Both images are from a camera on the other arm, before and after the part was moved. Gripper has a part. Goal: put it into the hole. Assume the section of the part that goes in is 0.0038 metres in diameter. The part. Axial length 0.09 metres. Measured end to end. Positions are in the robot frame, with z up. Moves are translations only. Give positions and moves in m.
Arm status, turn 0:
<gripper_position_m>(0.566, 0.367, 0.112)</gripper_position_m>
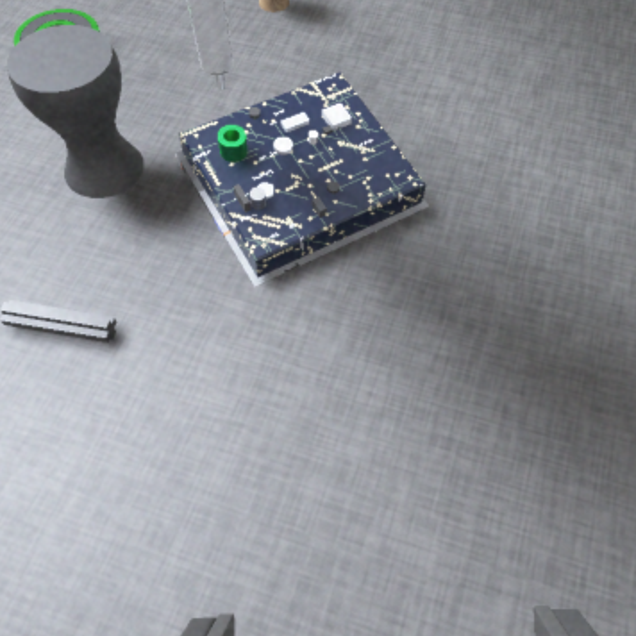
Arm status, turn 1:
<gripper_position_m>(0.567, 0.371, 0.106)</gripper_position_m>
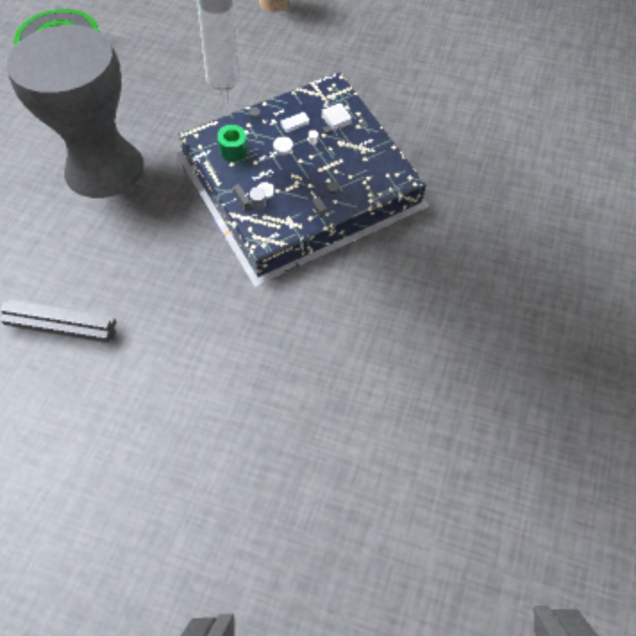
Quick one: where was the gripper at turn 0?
(0.566, 0.367, 0.112)
